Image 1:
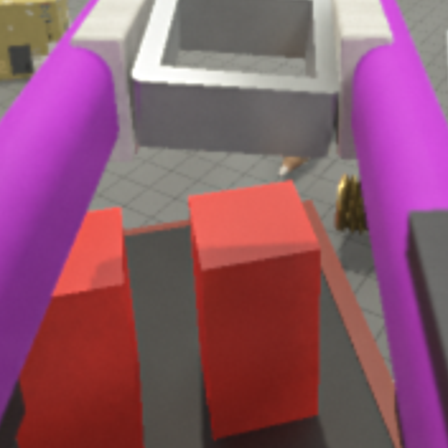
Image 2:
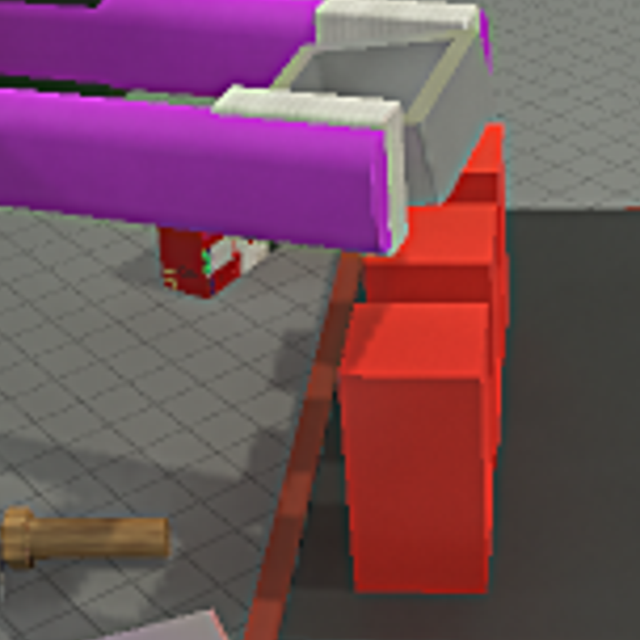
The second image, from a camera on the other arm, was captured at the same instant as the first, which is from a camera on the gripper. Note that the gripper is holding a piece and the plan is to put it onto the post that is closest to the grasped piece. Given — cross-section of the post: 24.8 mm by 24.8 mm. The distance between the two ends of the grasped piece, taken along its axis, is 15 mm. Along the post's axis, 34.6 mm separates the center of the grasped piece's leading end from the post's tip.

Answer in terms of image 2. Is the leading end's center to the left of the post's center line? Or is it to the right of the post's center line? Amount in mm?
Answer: 4.2 mm left
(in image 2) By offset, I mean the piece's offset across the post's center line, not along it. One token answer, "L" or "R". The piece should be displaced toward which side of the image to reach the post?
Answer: R
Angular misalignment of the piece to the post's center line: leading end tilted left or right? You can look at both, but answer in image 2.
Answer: right
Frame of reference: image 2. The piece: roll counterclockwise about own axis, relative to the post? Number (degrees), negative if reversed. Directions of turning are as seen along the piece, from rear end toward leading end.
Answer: -14
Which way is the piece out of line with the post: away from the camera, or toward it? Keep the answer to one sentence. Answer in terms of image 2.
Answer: It is out of line away from the camera.
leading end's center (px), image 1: [238, 93]
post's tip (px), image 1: [250, 221]
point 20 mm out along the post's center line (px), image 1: [248, 143]
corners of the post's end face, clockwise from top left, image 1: [188, 196], [291, 180], [320, 248], [201, 269]
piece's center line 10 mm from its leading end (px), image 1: [241, 51]
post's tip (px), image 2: [415, 338]
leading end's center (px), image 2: [380, 158]
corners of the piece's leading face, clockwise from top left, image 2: [325, 117], [500, 103], [444, 205], [255, 215]
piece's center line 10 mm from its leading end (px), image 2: [365, 107]
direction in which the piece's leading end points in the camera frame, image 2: [0.25, 0.87, 0.43]
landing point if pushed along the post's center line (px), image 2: [391, 331]
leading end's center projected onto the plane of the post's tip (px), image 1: [244, 236]
